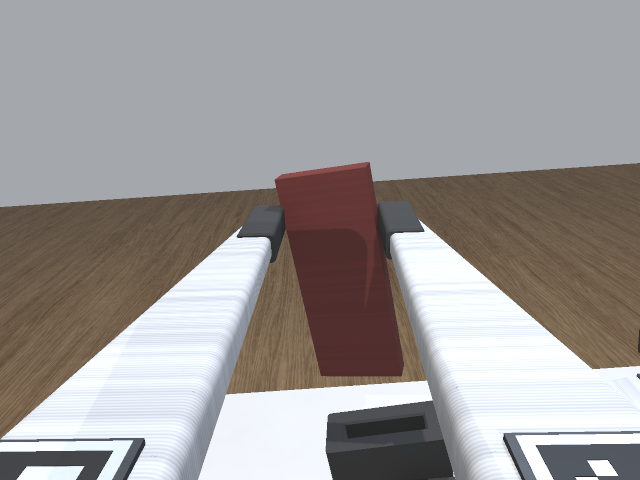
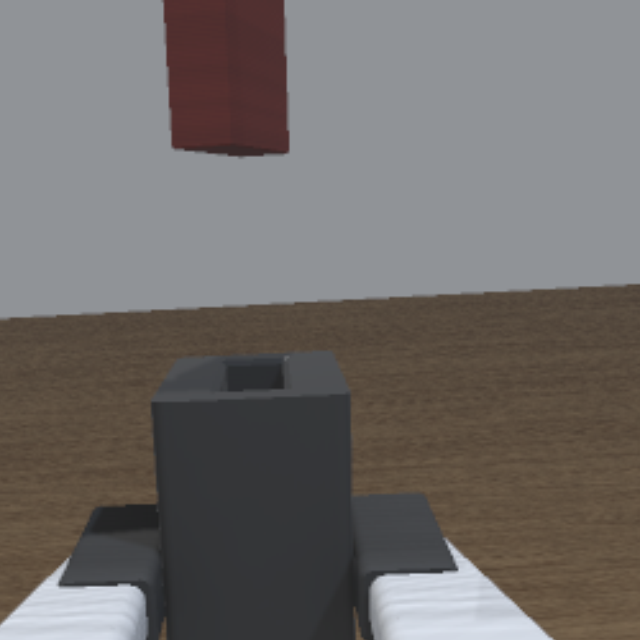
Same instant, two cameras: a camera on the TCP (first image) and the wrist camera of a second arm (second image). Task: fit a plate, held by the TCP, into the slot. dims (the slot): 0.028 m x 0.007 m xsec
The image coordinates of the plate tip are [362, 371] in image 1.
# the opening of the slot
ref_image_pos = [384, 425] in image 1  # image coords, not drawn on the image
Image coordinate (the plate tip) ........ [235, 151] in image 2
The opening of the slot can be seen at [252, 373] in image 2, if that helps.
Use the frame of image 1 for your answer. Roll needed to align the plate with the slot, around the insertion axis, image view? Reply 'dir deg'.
ccw 13
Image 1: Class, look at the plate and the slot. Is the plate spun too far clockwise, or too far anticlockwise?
clockwise
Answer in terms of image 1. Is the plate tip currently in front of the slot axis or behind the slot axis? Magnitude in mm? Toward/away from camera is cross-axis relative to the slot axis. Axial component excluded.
0.6 mm in front
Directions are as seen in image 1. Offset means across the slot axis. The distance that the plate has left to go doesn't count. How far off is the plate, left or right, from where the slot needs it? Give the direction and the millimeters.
3.7 mm left
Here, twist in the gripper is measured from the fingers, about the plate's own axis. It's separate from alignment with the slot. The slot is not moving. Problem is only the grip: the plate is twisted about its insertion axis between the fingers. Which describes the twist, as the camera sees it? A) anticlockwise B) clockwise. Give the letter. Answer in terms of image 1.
B
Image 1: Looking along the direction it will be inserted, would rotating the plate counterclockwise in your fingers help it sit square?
Yes
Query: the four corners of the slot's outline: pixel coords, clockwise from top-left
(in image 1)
[344, 423], [423, 413], [425, 427], [344, 437]
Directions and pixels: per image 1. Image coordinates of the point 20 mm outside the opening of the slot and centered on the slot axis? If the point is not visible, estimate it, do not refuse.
[374, 377]
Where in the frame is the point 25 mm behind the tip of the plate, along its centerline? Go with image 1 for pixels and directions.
[348, 304]
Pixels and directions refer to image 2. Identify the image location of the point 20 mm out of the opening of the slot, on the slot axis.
[244, 187]
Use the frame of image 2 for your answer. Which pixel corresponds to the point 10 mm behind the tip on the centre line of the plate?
[231, 53]
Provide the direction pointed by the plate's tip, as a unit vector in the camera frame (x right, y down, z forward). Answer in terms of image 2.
[0.05, 0.95, 0.30]
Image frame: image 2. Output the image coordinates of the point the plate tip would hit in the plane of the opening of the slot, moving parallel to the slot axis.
[245, 369]
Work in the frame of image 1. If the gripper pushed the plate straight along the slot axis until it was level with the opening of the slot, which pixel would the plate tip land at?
[373, 428]
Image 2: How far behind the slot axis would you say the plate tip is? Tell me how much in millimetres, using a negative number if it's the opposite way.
3.6
